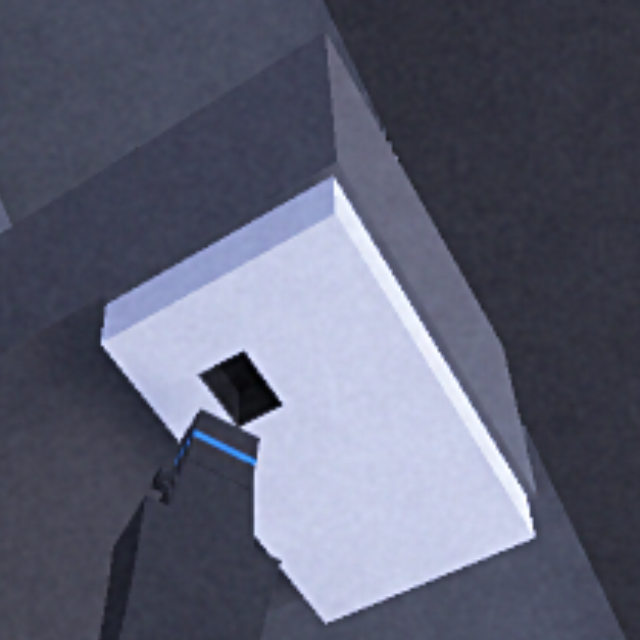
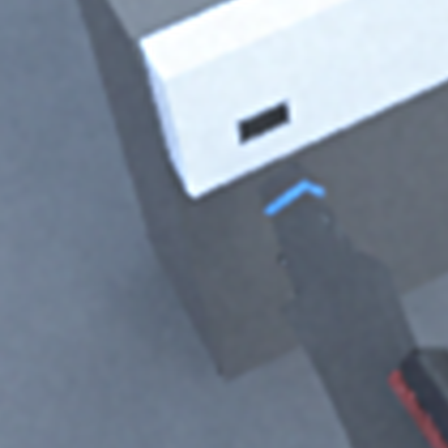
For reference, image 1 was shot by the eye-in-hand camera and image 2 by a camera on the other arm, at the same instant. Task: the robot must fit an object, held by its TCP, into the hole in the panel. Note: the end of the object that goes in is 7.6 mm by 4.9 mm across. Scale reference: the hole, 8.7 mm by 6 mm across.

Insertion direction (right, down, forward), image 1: [0.04, -0.71, 0.70]
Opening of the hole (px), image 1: [240, 390]
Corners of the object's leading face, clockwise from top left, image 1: [200, 406], [260, 437], [239, 467], [180, 438]
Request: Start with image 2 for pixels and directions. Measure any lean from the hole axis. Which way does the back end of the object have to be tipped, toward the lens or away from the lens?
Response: Toward the lens
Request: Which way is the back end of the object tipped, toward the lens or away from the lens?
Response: Away from the lens
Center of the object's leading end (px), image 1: [220, 437]
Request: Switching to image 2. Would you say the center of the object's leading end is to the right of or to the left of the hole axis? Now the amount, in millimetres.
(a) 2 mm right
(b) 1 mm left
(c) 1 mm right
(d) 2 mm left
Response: d
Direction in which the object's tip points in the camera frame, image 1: [0.14, -0.67, 0.73]
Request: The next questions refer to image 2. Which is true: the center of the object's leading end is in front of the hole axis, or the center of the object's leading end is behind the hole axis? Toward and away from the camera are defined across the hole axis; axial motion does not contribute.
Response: Behind
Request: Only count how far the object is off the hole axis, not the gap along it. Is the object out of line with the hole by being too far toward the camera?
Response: No
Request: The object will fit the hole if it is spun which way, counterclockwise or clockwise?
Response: clockwise
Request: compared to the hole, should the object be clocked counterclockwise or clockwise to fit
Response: clockwise
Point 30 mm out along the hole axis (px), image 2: [351, 262]
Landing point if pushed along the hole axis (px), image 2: [255, 132]
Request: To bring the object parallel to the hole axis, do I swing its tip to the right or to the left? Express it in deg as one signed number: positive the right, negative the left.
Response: -6
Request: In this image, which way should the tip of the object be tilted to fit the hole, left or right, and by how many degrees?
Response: Left, 6 degrees
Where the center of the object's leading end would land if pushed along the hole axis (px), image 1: [222, 385]
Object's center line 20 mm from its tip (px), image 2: [331, 281]
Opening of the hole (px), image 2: [263, 122]
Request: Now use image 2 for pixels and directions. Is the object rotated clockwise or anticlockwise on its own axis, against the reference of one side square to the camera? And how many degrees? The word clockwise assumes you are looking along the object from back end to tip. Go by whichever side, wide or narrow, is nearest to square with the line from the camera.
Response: Hard to tell from this view: probably between 13° anticlockwise and 49° anticlockwise. A closer look or another angle would help.
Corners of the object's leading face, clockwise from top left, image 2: [255, 187], [293, 159], [310, 168], [272, 195]
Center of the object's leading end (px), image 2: [283, 177]
